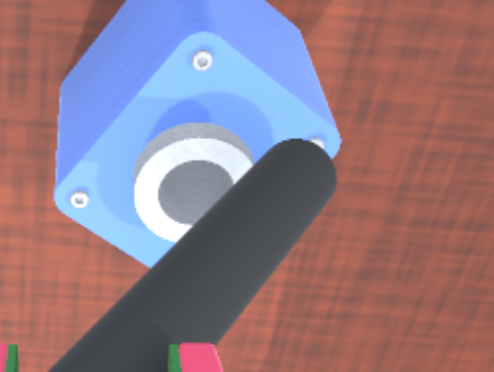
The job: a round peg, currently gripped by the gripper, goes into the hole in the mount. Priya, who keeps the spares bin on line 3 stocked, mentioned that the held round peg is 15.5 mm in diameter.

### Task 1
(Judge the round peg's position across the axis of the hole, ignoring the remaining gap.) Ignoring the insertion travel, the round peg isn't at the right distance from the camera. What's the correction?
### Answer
Move it farther from the camera.

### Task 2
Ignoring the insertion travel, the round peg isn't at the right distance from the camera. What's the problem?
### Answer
It's too close to the camera.

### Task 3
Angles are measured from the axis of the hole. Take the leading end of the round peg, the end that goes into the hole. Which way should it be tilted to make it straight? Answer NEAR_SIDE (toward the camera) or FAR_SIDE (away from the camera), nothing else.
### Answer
NEAR_SIDE

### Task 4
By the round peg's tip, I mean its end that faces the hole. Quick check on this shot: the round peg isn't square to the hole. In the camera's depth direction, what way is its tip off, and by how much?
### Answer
Away from the camera, 16.3°

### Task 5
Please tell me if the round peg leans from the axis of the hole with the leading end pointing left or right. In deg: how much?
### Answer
right, 25.0°

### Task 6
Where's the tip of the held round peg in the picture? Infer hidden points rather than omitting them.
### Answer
x=301, y=172

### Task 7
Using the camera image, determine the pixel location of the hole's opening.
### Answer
x=196, y=193

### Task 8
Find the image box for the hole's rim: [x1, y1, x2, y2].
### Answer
[158, 160, 234, 225]

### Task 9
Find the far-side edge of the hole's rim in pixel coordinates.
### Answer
x=204, y=223

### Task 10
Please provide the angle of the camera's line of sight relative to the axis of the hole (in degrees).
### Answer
33.4°

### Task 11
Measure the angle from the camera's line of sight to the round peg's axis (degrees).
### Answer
27.5°

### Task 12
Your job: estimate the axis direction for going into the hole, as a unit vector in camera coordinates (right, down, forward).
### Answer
[0.00, -0.68, 0.73]

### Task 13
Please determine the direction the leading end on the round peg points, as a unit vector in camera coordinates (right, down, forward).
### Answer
[0.48, -0.50, 0.72]

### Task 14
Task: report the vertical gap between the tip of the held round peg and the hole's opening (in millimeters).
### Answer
9.0 mm

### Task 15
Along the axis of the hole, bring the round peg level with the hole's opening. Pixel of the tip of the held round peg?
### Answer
x=294, y=149

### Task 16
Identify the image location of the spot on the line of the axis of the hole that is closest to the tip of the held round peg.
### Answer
x=199, y=217
